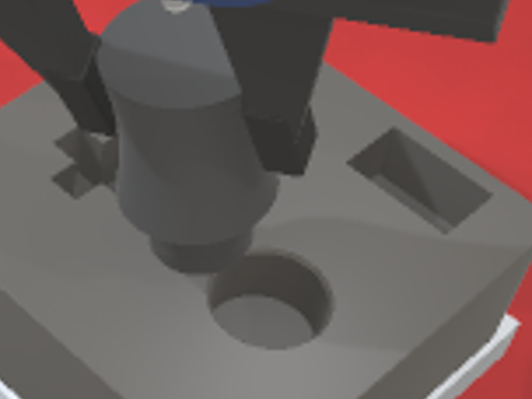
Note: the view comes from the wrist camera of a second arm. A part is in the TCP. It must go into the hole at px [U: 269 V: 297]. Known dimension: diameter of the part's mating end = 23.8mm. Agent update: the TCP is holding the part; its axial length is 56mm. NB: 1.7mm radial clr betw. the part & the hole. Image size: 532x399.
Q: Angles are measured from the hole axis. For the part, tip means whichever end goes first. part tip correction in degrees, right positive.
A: -9.1

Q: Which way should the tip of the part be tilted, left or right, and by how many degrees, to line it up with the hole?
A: Left, 9.1 degrees

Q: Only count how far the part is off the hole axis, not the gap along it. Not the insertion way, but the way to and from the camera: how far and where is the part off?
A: 8 mm too far from the camera

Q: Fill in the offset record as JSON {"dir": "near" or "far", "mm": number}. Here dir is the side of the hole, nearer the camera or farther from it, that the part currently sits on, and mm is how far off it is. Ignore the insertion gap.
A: {"dir": "far", "mm": 8}

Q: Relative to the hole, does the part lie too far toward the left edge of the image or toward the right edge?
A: It lies too far toward the left edge.
